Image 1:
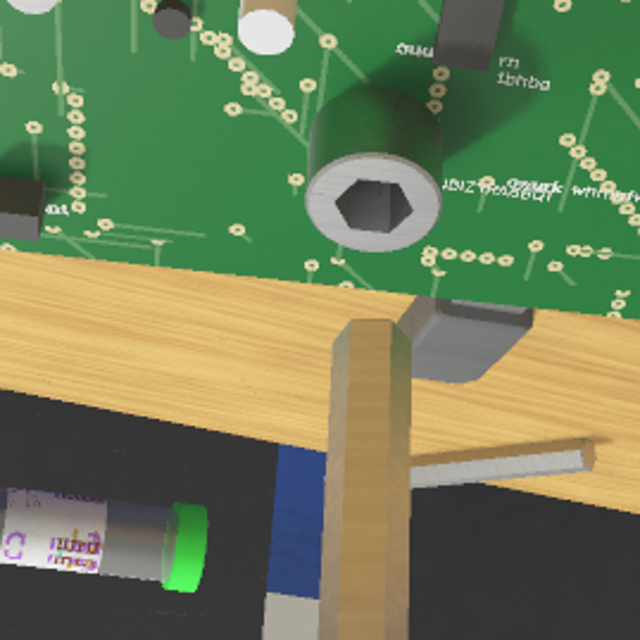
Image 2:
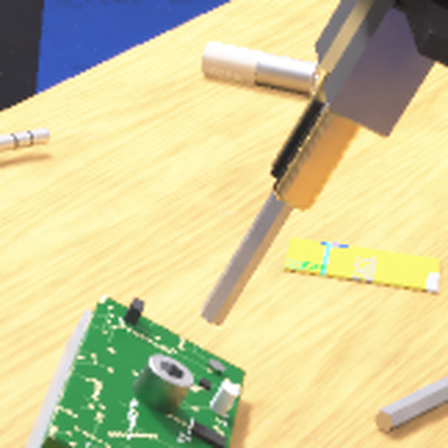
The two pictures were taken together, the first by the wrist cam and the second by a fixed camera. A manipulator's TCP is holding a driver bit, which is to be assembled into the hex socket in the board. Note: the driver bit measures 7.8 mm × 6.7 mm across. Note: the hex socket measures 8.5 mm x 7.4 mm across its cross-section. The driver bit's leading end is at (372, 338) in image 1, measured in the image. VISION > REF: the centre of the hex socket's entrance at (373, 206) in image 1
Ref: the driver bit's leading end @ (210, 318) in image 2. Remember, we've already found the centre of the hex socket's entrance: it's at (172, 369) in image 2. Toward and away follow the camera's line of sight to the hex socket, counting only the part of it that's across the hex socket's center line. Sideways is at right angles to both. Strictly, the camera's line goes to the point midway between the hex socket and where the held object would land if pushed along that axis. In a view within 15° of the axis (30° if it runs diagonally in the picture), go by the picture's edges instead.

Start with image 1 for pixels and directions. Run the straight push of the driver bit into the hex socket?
Not yet. Roll the driver bit 9° clockwise, as seen from its back end. Shift the driver bit 1.5 mm away from the viewer. Then push it straight in.
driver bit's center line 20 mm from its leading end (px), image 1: (367, 506)
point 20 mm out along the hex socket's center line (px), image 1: (369, 351)
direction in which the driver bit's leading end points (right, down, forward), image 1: [0.00, -0.82, 0.57]
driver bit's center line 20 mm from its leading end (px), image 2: (245, 261)
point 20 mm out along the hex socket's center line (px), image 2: (205, 314)
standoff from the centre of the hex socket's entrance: 19.6 mm
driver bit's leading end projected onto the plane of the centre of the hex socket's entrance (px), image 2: (176, 372)
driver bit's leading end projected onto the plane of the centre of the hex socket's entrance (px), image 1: (376, 196)

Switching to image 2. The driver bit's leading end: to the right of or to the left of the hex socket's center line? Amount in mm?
1.5 mm right
